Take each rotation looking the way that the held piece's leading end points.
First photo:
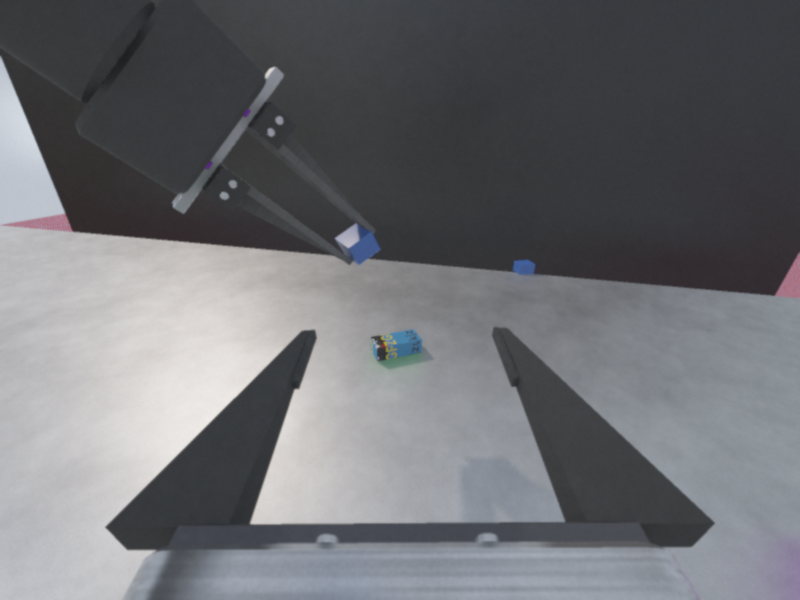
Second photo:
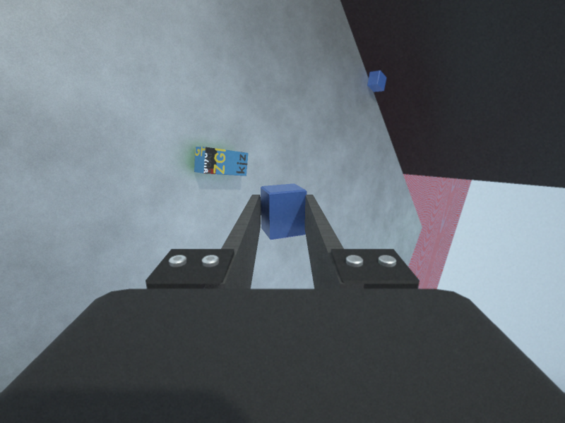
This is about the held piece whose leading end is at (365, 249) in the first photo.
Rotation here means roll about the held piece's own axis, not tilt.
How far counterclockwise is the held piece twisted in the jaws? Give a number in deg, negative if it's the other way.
20
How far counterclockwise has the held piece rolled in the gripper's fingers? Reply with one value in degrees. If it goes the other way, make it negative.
20
